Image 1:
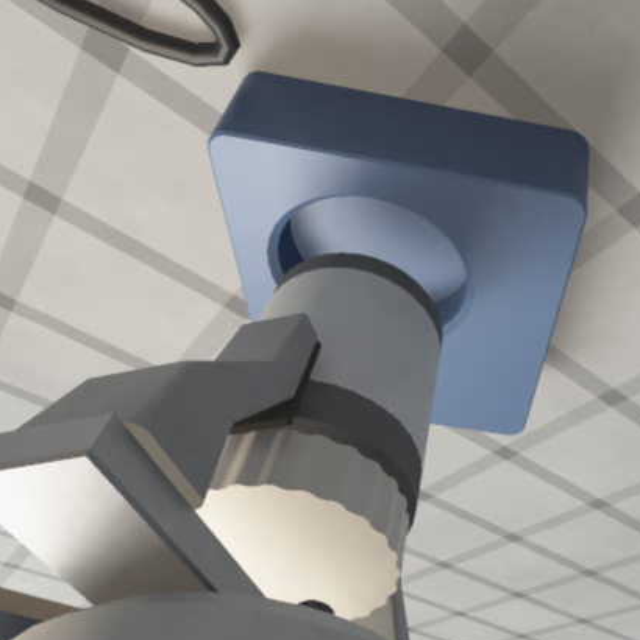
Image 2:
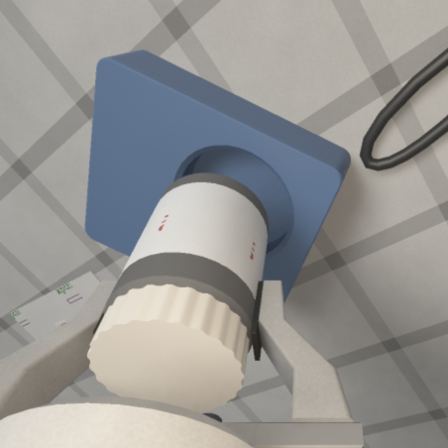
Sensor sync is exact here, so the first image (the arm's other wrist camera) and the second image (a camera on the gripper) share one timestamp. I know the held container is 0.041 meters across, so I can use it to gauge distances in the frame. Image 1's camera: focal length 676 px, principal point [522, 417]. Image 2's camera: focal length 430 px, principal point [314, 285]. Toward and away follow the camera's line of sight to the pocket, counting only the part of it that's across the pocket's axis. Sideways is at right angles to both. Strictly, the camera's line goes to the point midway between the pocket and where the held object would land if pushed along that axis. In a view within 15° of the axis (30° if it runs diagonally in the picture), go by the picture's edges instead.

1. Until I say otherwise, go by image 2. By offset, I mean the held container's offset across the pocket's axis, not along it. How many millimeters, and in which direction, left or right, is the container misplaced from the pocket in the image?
2.2 mm, left

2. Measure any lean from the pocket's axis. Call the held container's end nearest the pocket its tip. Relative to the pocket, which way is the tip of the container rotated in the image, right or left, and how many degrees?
Left, 14 degrees

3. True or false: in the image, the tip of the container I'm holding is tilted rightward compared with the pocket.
False
